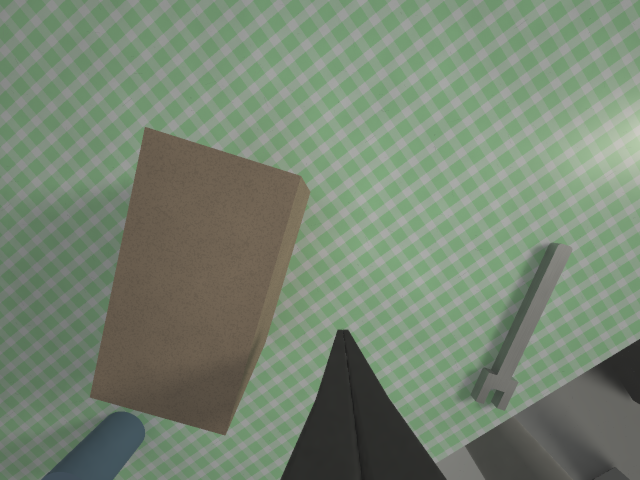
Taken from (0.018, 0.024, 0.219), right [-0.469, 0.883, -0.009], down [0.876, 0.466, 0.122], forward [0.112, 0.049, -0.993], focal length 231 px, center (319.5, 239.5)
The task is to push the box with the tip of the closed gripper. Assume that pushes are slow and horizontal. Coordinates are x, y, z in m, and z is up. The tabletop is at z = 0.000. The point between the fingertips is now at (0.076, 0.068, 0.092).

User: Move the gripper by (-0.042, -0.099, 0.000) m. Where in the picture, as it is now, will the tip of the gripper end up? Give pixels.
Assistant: (219, 188)

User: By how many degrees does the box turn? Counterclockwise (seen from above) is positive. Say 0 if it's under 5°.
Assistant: 28
